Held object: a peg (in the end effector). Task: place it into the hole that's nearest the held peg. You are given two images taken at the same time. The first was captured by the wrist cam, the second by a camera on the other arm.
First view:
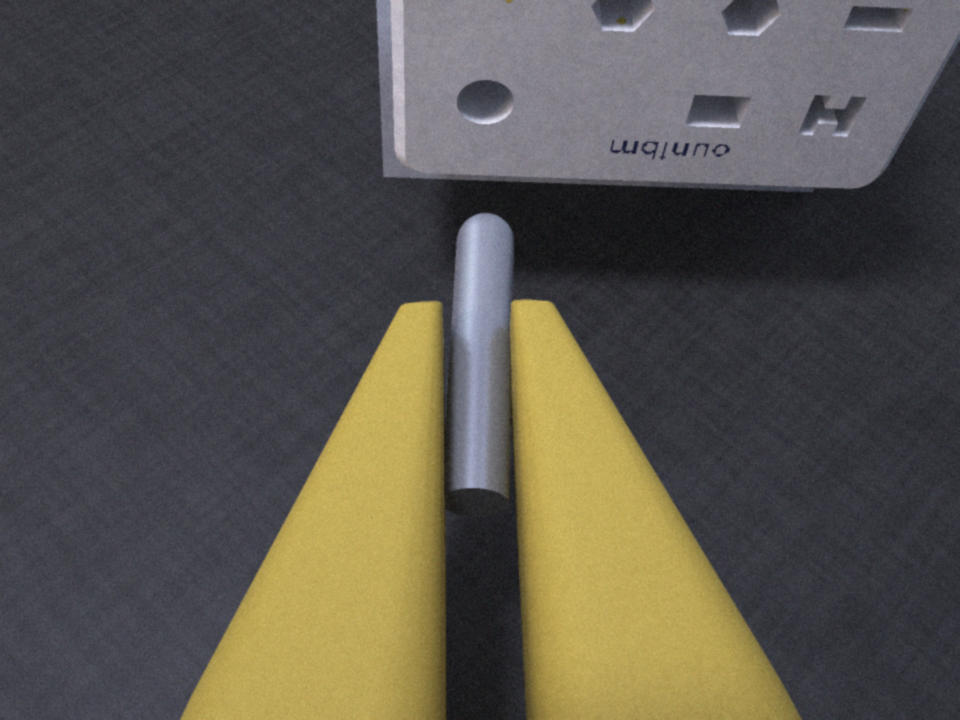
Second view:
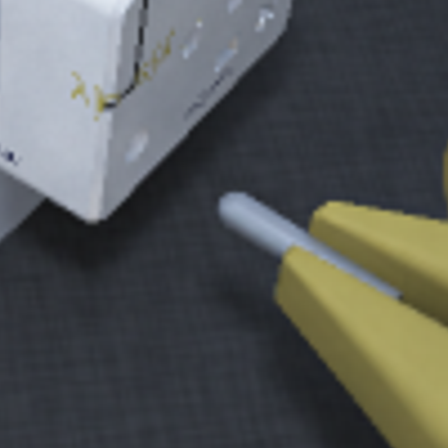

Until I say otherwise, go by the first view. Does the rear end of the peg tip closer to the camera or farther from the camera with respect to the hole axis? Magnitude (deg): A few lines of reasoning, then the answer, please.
If it were straight, the peg would be seen about 49° from end-on
It's seen about 49° from end-on
Its rear end leans 49 - 49 = 0°
So: 0 deg

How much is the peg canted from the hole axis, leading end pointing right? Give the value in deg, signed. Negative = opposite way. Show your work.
Leading end at x=486, y=220
30 mm back along its center line: x=475, y=478
If it were straight, that would be at x=488, y=479
The difference has a component of 13.0 px left
At about 11.34 px/mm, that's 13.0 / 11.34 = 1.1 mm
Its rear end leans asin(1.1 / 30) = 2° that way, so its leading end points right
So: 2

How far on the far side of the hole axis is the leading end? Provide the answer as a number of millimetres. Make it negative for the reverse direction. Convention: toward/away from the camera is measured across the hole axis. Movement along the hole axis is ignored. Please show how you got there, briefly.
The first view: leading end at x=486, y=220, hole at x=485, y=102
The second view: leading end at x=221, y=200, hole at x=137, y=144
Let g be the gap along the axis, d the offset away from the first view's camera, and s the offset to the right in the first view
s ≈ 0.0 mm
In the first view it looks 12.0 mm out along the axis: 0.67 g + 0.74 d = 12.0
In the second view it looks 15.8 mm out along the axis: 0.95 g + 0.27 d + 0.18 s = 15.8
Solving: g = 16.2 mm, d = 1.6 mm
So: 1.6
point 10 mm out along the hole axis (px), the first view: x=486, y=167
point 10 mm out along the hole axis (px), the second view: x=189, y=175
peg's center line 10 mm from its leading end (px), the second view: x=273, y=234
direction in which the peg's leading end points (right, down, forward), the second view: [-0.74, -0.51, 0.44]
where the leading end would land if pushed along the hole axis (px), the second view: x=136, y=151
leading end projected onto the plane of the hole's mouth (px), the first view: x=485, y=113
